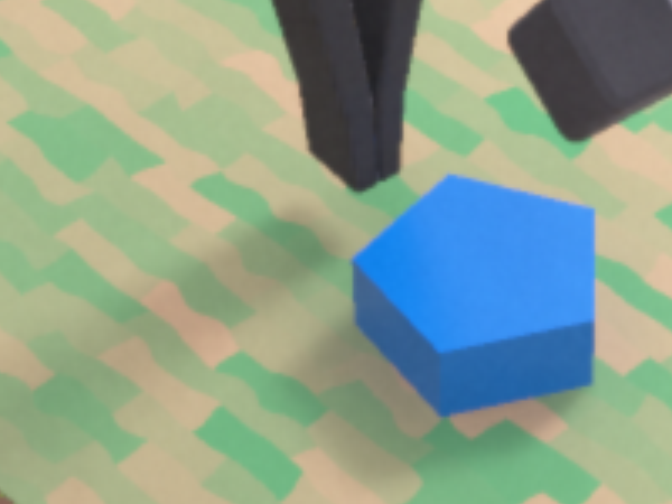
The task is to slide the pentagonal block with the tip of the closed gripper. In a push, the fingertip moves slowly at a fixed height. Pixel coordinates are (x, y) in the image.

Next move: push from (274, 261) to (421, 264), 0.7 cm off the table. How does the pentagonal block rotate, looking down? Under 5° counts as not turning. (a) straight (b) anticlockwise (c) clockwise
c
